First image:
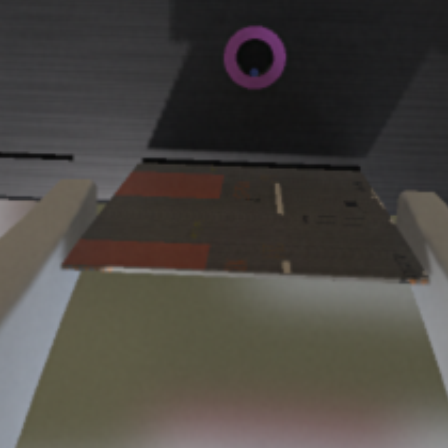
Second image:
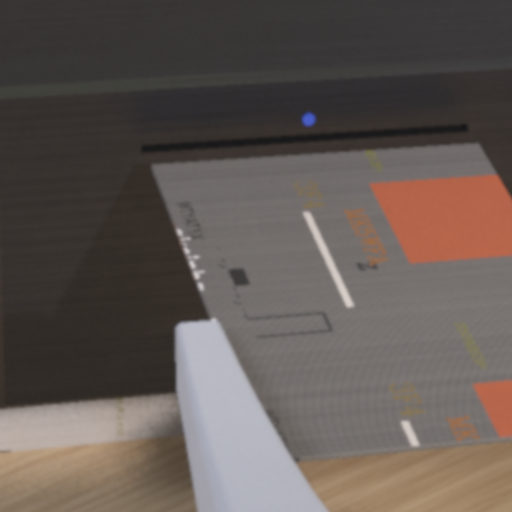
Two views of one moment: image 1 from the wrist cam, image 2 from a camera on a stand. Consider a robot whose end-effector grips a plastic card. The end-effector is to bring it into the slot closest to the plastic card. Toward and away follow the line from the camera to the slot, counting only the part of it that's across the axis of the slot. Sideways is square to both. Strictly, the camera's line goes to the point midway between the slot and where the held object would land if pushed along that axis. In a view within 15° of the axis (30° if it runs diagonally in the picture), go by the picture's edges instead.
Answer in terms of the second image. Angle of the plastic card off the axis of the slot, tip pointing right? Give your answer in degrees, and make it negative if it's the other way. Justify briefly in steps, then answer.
Tip at (317,155)
50 mm back along its center line: (394,312)
If it were straight, that would be at (395,312)
The difference has a component of 1.0 px left
At about 6.78 px/mm, that's 1.0 / 6.78 = 0.1 mm
Its back end leans asin(0.1 / 50) = 0° that way
Answer: 0
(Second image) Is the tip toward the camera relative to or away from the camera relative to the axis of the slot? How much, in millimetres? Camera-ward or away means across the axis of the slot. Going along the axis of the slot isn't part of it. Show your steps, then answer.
Tip at (317,155), slot at (307,138)
Gap along the axis ≈ 6.1 mm
Pushed straight in, it lands at (308,138)
Its miss has a component of 0.5 px away from the camera
Scale that way ≈ 5.33 px/mm
Offset = 0.5 / 5.33 = 0.1 mm
Answer: Away, 0.1 mm
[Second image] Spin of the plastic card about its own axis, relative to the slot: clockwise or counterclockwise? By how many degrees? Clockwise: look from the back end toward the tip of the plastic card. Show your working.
Across its tip, its midline runs from (159,165) to (469,145)
Matched to the slot, that would run from (159,165) to (469,145)
So it's rolled about 0°
Answer: 0 degrees
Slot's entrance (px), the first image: (250,164)
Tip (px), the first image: (249,168)
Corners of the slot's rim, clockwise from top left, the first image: (144,157), (357,165), (356,171), (144,163)
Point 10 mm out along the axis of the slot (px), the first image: (250,171)
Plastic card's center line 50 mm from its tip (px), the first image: (247,217)
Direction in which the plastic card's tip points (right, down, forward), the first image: [0.03, -0.24, 0.97]
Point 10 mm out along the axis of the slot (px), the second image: (321,166)
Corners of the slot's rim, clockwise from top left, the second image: (146,144), (463,124), (463,132), (146,153)
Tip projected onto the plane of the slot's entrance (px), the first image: (249,164)
